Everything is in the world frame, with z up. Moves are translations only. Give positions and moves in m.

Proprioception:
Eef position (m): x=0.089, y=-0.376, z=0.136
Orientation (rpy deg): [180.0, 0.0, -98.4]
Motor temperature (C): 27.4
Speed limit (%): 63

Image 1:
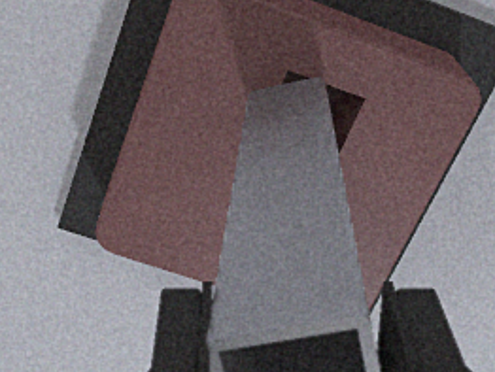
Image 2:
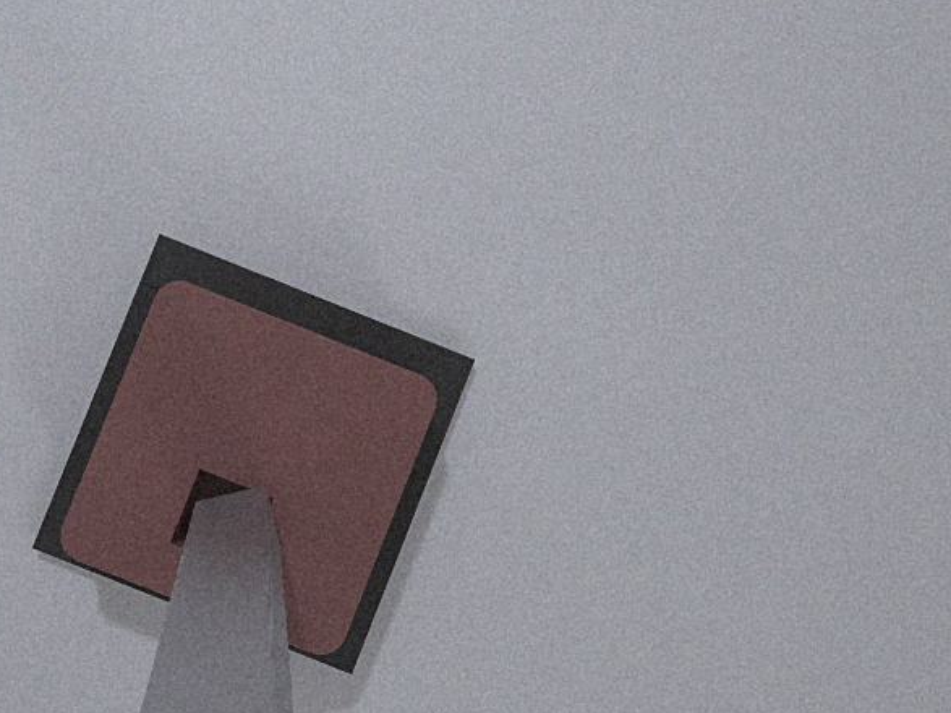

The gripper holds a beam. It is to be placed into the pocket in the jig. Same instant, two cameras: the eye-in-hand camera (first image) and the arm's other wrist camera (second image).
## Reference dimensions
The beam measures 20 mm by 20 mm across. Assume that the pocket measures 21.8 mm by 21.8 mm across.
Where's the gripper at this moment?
x=0.089, y=-0.376, z=0.136
